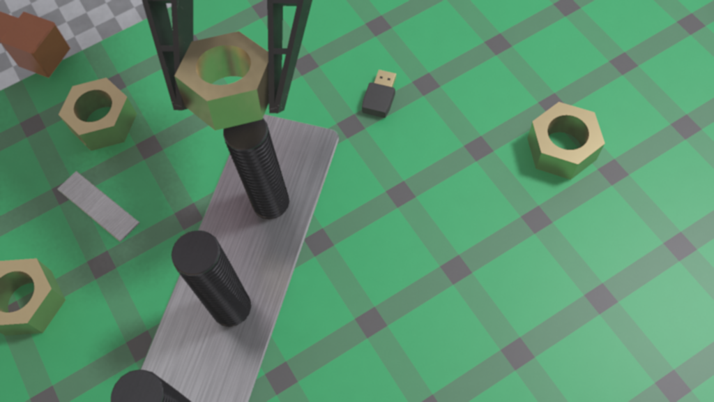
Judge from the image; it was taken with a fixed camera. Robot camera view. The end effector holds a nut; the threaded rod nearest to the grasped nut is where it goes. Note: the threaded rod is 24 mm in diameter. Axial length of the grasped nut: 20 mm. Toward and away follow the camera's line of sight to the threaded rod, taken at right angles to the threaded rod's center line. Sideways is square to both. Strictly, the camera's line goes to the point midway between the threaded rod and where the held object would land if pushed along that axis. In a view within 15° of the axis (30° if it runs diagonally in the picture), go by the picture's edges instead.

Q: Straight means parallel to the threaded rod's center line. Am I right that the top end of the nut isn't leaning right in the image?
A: No
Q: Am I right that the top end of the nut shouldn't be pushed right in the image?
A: Yes
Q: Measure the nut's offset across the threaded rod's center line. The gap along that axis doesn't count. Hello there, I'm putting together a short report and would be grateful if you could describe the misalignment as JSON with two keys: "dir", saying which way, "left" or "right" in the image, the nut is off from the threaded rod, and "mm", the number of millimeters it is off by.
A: {"dir": "left", "mm": 1}
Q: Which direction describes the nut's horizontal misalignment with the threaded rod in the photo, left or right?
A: Left
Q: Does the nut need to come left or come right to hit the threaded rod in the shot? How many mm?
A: Right, 1 mm
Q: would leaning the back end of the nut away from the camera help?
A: no
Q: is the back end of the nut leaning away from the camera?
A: yes
